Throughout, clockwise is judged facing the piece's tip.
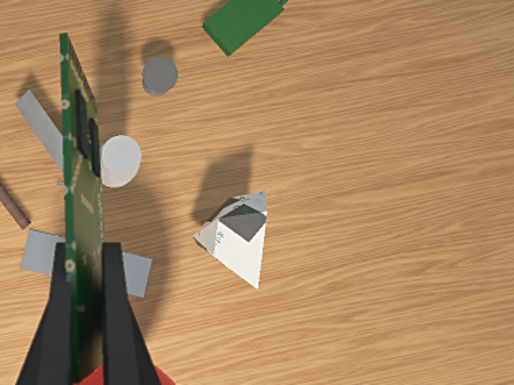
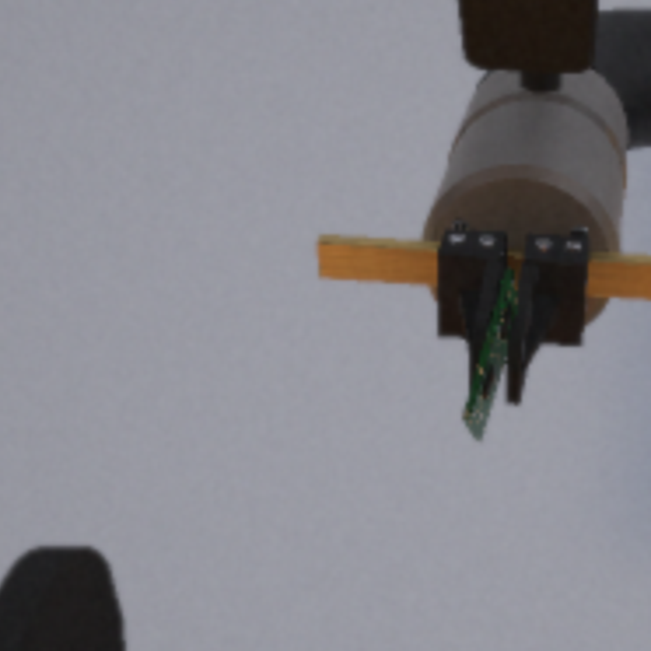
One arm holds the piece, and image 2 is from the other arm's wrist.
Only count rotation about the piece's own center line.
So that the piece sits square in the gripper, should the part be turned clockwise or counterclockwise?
counterclockwise
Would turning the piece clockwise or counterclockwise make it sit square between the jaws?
counterclockwise
